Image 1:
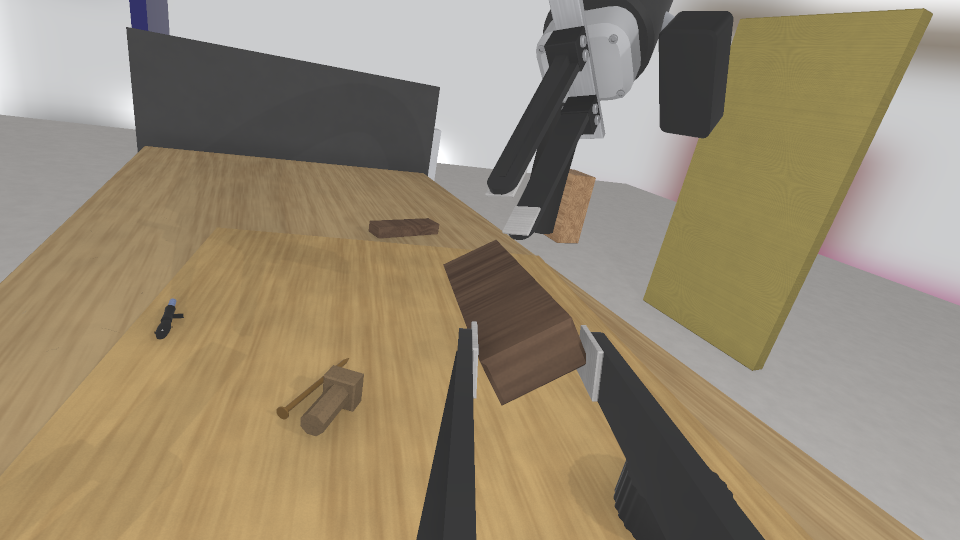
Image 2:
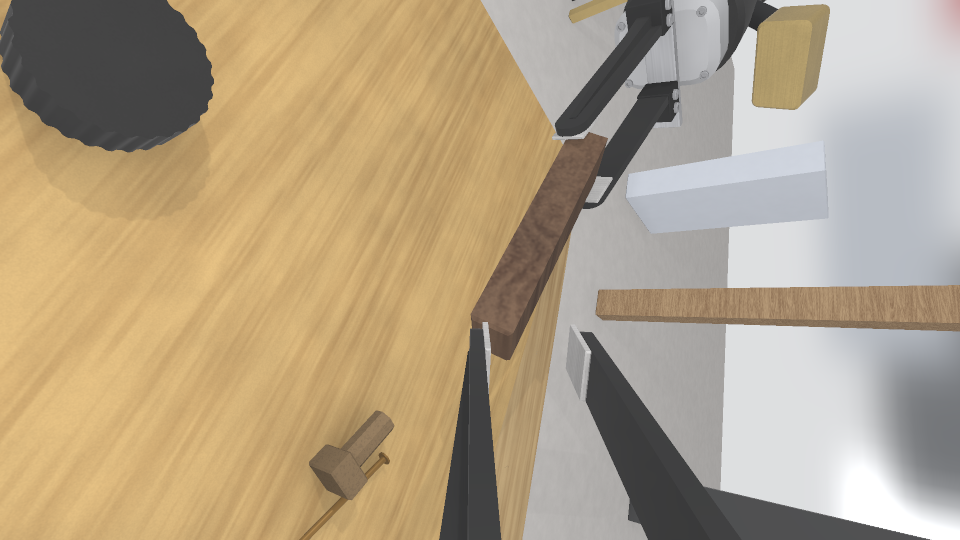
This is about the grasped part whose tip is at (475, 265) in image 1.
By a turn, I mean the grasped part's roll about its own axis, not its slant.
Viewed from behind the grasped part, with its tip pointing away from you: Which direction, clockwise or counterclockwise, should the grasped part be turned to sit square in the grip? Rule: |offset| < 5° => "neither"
Clockwise
